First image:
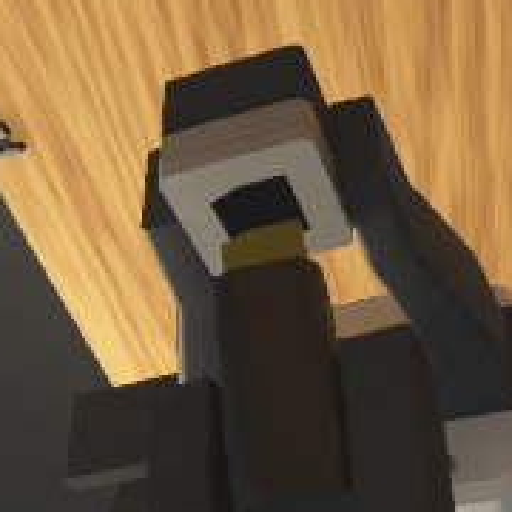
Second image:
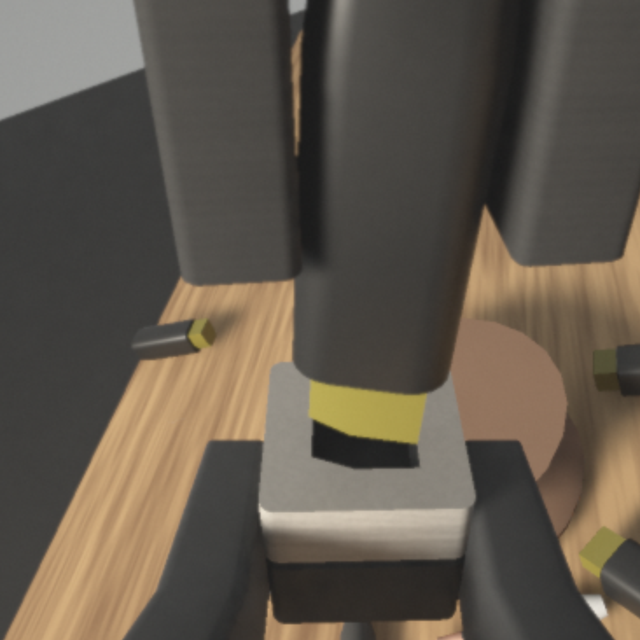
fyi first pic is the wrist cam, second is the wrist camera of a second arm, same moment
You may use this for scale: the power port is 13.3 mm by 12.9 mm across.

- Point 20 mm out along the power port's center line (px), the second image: (365, 300)
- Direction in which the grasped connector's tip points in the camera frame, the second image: [-0.07, 0.79, 0.61]
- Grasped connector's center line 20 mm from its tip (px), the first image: (280, 356)
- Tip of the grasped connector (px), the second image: (366, 397)
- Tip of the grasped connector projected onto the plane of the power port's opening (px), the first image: (264, 220)
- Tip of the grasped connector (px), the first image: (266, 254)
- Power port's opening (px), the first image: (259, 212)
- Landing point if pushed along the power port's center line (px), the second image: (365, 439)
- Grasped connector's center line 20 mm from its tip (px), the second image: (383, 254)

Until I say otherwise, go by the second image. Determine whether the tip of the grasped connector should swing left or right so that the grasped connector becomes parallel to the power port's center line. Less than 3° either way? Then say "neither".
Right

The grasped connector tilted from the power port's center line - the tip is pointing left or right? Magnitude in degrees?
4° left
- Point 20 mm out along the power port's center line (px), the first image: (263, 311)
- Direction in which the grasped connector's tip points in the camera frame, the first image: [-0.09, -0.87, 0.48]
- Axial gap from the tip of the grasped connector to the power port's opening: 7.2 mm

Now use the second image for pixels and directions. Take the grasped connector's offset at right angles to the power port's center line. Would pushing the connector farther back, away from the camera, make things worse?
No

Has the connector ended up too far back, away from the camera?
No
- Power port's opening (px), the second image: (363, 427)

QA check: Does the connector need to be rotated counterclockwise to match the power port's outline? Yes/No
Yes

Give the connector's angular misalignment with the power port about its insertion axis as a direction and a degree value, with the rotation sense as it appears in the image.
clockwise 8 deg

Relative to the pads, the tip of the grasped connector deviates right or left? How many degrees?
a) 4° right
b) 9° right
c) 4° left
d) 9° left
c
